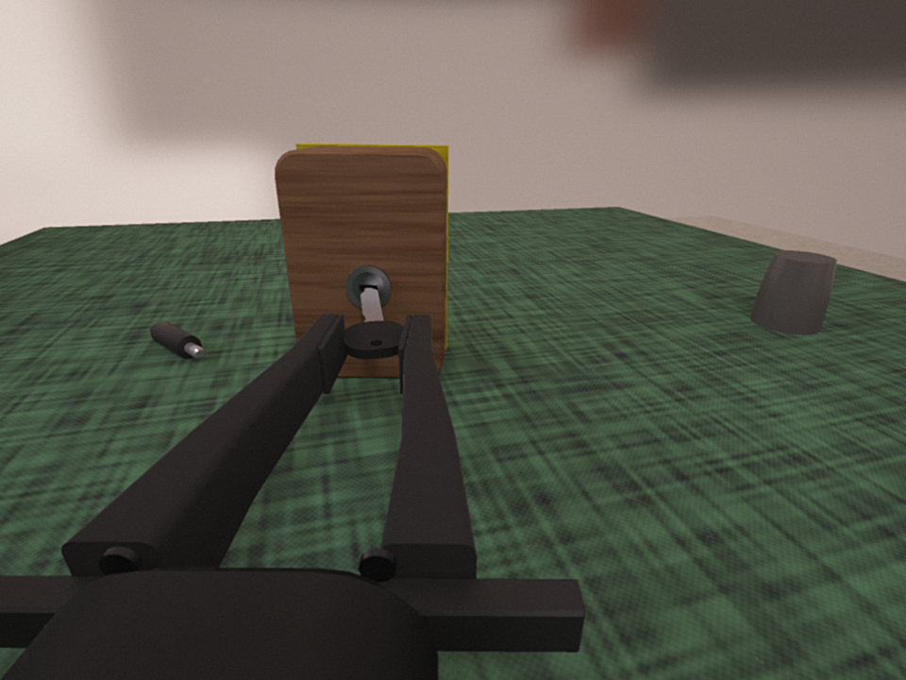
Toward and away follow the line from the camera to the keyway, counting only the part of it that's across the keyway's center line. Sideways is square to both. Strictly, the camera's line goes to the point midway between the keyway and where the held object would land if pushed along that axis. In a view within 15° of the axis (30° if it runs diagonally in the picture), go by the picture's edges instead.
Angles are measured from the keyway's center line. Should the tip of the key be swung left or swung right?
It should be swung right.
